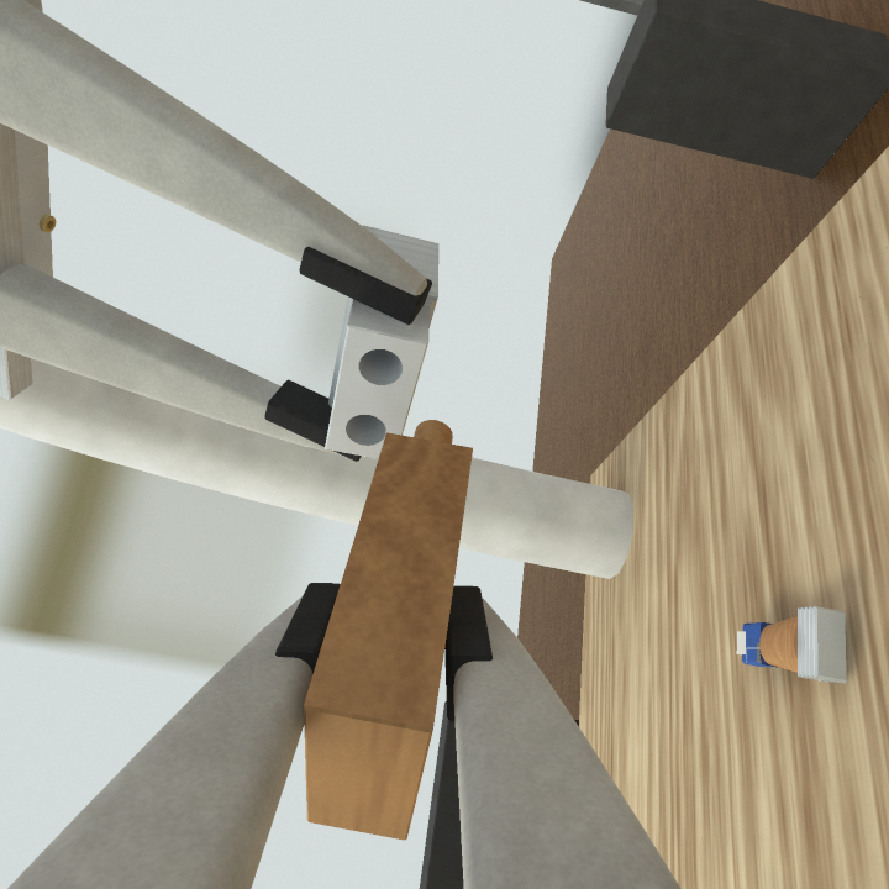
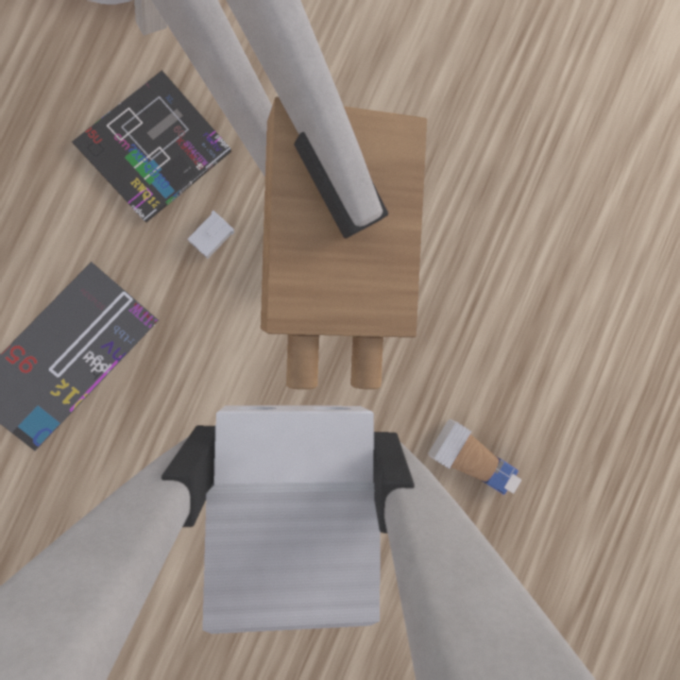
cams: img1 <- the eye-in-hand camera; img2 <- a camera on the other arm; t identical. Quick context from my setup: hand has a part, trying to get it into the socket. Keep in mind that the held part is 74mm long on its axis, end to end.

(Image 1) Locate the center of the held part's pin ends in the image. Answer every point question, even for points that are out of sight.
[429, 462]

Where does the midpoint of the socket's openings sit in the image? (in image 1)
[373, 400]

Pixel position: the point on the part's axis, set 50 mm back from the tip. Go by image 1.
[390, 646]

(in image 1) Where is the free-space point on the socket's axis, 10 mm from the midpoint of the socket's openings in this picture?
[369, 428]

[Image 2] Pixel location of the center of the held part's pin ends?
[334, 387]

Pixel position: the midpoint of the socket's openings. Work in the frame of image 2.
[295, 408]

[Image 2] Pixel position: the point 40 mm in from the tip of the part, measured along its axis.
[340, 244]

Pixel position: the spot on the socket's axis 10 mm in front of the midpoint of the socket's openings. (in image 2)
[295, 367]

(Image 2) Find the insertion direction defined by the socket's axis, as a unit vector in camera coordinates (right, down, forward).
[-0.01, 1.00, -0.06]

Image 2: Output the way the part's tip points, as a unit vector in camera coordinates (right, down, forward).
[-0.04, 1.00, 0.06]

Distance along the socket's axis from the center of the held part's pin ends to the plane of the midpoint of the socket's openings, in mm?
4.6 mm

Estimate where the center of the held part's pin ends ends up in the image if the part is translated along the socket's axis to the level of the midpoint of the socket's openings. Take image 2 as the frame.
[333, 403]

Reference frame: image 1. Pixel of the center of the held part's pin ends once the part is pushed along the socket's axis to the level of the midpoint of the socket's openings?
[430, 450]

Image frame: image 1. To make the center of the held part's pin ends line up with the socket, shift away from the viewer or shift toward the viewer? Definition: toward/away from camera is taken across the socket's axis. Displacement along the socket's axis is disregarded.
toward

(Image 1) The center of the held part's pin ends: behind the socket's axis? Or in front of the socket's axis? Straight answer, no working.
behind

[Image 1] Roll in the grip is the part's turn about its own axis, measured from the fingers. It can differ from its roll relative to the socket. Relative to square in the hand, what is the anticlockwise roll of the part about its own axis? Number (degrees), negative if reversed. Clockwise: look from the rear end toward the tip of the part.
-5

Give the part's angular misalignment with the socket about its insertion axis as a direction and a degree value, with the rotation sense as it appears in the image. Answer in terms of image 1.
anticlockwise 7 deg

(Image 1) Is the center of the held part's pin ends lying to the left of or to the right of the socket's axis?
right

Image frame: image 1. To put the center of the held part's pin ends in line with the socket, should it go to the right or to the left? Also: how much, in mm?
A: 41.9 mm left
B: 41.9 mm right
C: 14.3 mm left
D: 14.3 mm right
C

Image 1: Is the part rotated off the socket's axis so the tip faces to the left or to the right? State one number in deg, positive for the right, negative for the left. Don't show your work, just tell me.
7
